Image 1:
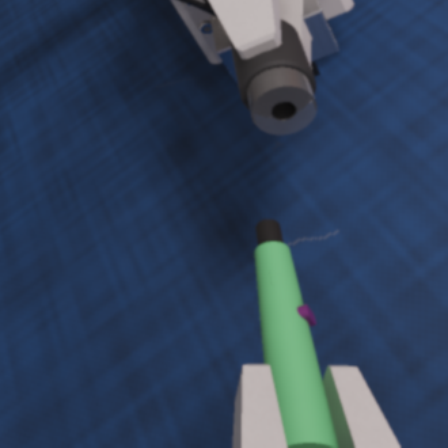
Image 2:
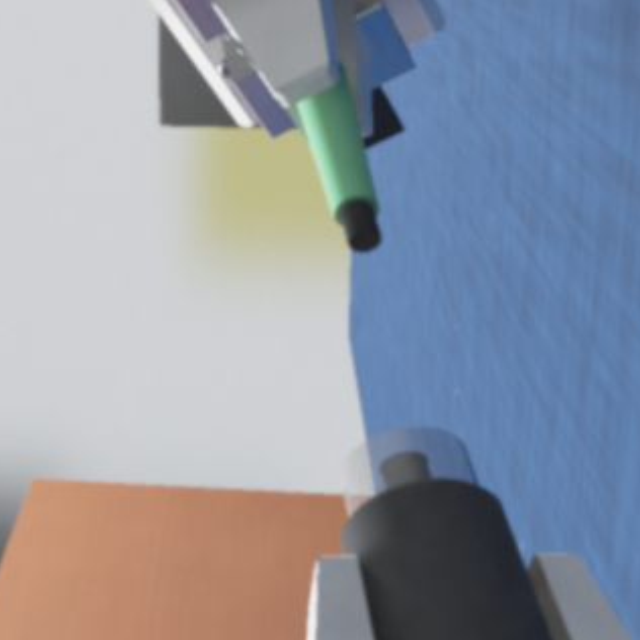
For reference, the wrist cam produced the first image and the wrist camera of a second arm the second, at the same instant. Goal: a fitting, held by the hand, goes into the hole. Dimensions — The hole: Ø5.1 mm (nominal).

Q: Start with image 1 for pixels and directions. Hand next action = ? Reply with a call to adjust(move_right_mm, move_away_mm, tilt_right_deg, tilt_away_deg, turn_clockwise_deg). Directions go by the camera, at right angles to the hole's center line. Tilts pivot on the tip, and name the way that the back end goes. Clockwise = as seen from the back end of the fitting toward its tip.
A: adjust(8.4, -2.7, 2, -2, 0)
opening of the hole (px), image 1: [284, 111]
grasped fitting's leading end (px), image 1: [267, 226]
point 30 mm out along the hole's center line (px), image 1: [318, 233]
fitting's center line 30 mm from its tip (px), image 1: [299, 415]
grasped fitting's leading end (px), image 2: [364, 241]
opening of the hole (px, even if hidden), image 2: [404, 465]
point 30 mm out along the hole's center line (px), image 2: [344, 260]
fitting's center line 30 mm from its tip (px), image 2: [323, 96]
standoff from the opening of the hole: 25 mm
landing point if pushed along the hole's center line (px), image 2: [421, 416]
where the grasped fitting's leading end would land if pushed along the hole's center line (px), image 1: [248, 127]
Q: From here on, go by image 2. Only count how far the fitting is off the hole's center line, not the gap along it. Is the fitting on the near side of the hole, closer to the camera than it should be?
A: Yes
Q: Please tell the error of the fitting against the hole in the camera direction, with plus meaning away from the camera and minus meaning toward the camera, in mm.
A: -8 mm
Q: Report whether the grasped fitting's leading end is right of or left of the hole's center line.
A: right
